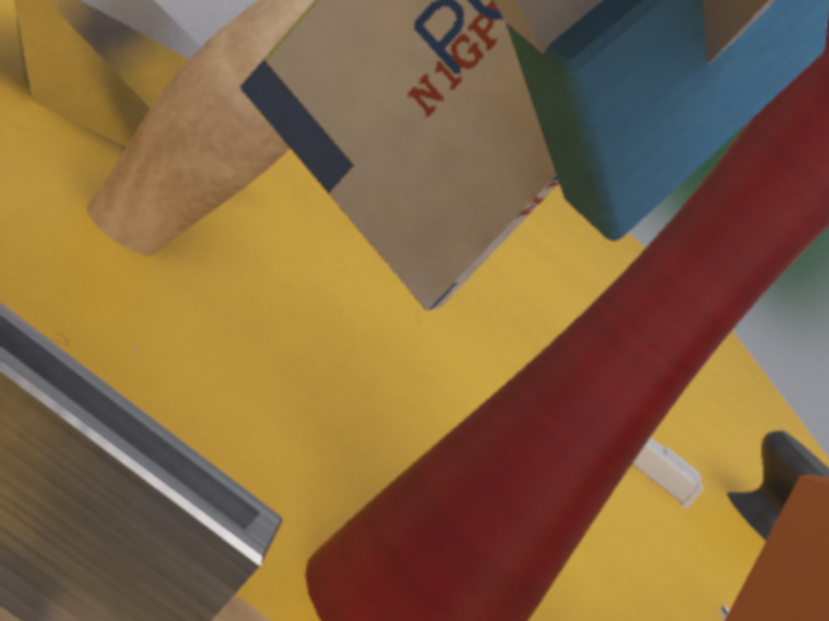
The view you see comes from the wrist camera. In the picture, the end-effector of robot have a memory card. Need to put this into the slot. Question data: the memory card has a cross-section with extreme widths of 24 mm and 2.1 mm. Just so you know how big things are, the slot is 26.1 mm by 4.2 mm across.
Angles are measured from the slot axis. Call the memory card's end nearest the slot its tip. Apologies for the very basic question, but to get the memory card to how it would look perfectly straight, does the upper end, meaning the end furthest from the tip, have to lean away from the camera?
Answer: Yes
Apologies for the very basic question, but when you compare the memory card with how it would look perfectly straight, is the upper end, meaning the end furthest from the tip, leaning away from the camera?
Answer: No
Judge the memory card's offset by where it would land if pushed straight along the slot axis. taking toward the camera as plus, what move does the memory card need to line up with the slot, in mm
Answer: -3.3 mm
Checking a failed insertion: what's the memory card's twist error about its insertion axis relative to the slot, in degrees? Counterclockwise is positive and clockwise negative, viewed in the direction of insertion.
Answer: -22°
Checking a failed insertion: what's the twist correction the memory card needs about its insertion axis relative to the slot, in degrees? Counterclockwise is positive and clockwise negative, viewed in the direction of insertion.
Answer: 22°
